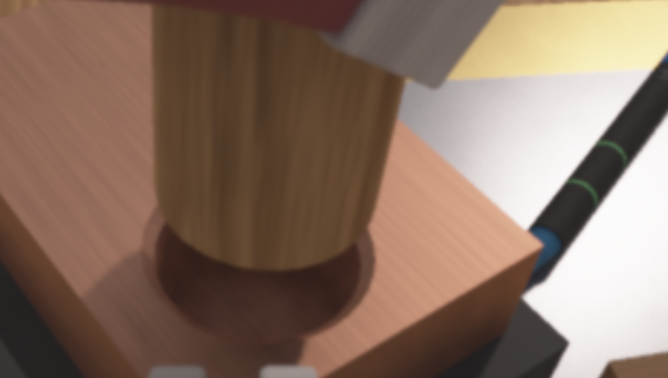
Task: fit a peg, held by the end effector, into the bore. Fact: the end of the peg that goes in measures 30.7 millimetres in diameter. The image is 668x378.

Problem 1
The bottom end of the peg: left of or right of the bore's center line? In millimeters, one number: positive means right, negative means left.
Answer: 0.1
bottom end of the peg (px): (266, 183)
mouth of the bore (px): (258, 248)
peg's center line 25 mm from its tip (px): (281, 35)
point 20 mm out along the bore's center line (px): (268, 150)
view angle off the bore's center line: 41 degrees
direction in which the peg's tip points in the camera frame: [-0.05, 0.63, 0.78]
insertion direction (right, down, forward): [-0.05, 0.63, 0.78]
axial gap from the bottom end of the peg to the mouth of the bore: 13.7 mm
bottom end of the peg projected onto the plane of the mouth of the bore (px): (259, 248)
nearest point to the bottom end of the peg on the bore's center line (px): (265, 183)
